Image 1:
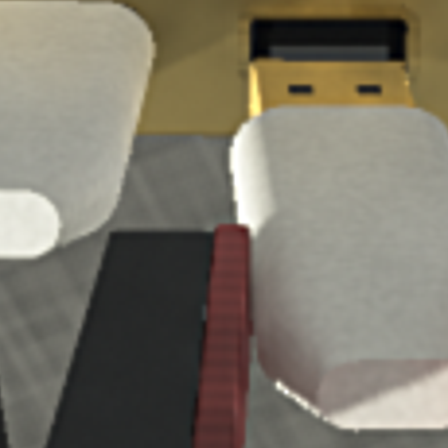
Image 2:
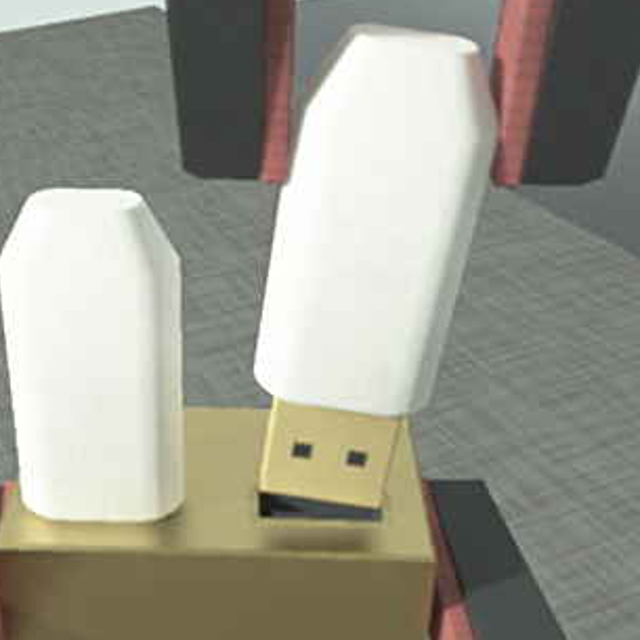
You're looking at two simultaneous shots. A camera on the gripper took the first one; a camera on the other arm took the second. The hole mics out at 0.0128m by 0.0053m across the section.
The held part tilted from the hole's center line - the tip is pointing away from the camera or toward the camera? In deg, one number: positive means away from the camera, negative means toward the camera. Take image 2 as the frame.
2
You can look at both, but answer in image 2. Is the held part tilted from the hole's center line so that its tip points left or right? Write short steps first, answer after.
Tip at (320, 487)
30 mm back along its center line: (377, 212)
If it were straight, that would be at (337, 203)
The difference has a component of 40.7 px right
At about 11.67 px/mm, that's 40.7 / 11.67 = 3.5 mm
Its back end leans asin(3.5 / 30) = 7° that way, so its tip points left
Answer: left
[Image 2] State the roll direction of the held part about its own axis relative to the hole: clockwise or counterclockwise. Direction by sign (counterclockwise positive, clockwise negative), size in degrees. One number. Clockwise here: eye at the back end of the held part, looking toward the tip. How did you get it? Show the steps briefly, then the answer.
Across its tip, its midline runs from (261, 478) to (379, 496)
Matched to the hole, that would run from (261, 480) to (379, 494)
So it's rolled about 3° clockwise
Answer: -3
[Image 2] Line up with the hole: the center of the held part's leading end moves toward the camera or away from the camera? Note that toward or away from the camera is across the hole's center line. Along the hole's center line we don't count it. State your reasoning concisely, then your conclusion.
Image 2: tip at (320, 487), hole at (319, 505)
Image 1: tip at (326, 85), hole at (328, 47)
Let g be the gap along the axis, d the offset away from image 2's camera, and s the offset to the right in image 2
s ≈ 0.0 mm
In image 2 it looks 1.8 mm out along the axis: 0.81 g + 0.59 d = 1.8
In image 1 it looks 3.1 mm out along the axis: 0.36 g - 0.93 d + 0.04 s = 3.1
Solving: g = 3.6 mm, d = -1.9 mm
Answer: away
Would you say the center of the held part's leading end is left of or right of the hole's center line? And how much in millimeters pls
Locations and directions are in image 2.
0.0 mm
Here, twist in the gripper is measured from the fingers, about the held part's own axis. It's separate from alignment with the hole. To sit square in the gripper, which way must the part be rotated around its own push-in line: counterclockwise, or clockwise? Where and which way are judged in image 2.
It must be rotated counterclockwise, by 3 degrees.
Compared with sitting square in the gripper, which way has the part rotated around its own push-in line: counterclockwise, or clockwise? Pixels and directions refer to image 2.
It has rotated clockwise, by 3 degrees.
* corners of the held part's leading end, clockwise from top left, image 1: (252, 59), (402, 60), (398, 111), (249, 110)
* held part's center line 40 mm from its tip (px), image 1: (390, 351)
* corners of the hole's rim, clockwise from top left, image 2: (258, 488), (379, 492), (383, 522), (257, 518)
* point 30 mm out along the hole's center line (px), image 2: (335, 234)
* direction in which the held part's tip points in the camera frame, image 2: [-0.11, 0.83, 0.55]
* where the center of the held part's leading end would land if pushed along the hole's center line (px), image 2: (318, 515)
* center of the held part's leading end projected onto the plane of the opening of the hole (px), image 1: (326, 68)
